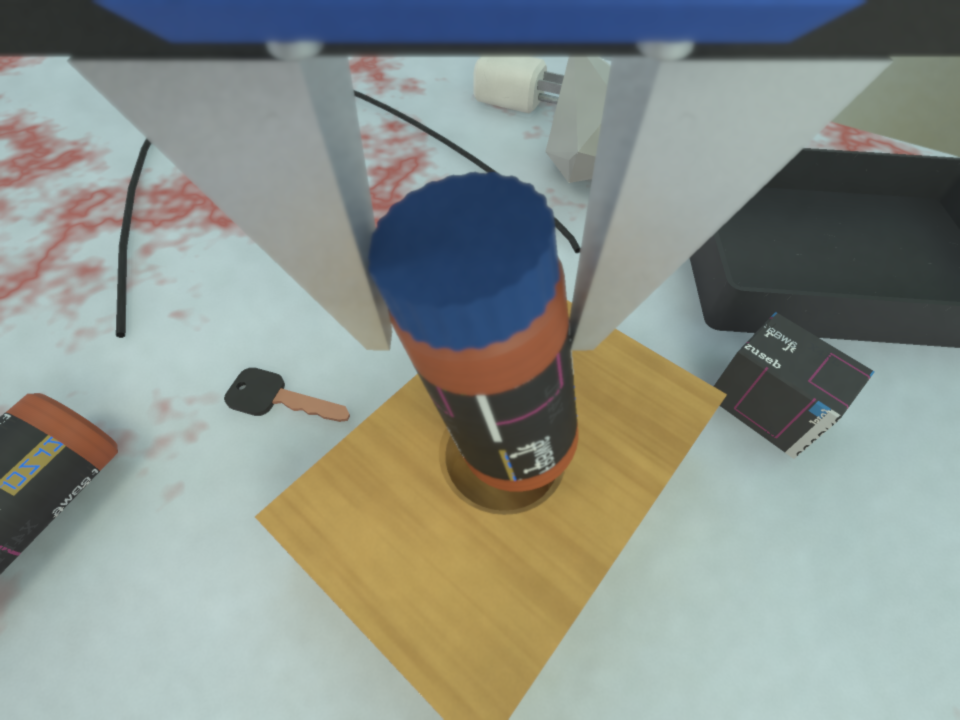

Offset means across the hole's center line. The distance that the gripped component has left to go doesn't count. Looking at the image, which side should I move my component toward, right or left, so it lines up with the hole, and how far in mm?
Left, 4.4 mm

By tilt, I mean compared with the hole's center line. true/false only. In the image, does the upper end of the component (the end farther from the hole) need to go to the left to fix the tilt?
false

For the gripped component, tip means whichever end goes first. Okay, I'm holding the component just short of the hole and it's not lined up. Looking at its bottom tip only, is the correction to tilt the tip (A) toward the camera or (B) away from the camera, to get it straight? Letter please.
A

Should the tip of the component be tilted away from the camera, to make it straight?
No

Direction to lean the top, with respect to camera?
Away from the camera.

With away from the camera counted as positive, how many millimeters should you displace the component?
-0.9 mm

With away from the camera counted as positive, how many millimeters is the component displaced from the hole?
0.9 mm

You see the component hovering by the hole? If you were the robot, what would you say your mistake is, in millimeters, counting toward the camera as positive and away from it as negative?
-0.9 mm
